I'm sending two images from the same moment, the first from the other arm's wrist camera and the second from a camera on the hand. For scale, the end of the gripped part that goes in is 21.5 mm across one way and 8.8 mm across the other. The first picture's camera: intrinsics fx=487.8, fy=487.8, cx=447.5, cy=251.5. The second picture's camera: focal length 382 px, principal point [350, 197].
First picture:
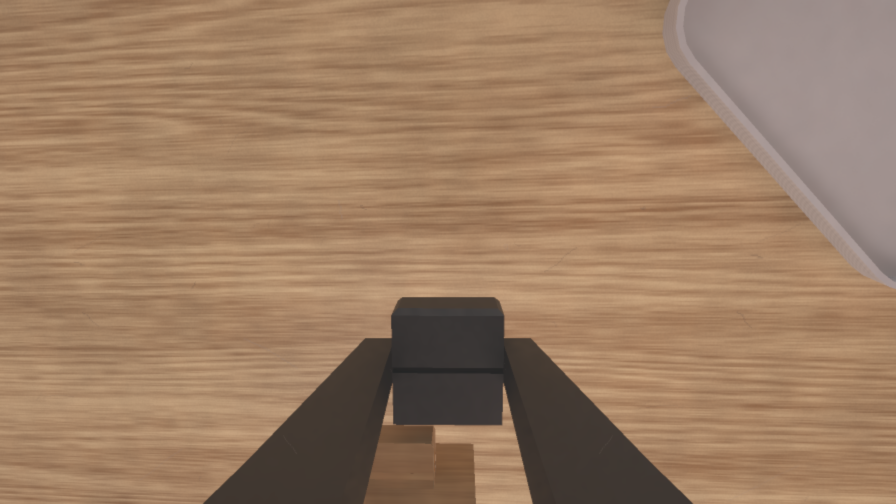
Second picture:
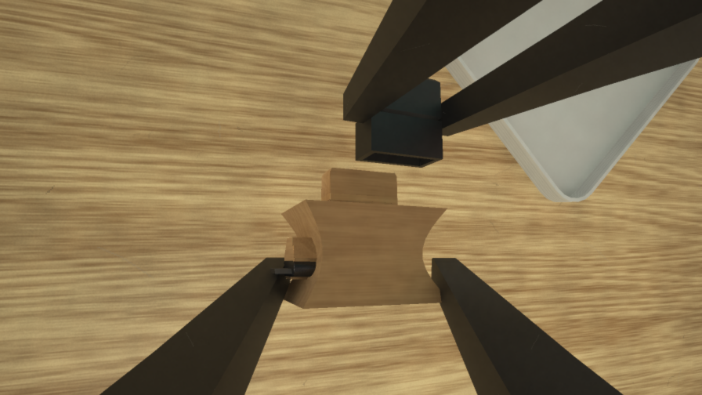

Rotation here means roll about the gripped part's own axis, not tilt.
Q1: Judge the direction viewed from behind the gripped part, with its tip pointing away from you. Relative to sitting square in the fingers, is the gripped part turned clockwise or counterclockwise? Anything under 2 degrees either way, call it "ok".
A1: clockwise
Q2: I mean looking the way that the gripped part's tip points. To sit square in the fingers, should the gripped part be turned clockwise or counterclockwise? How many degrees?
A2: 23 degrees counterclockwise
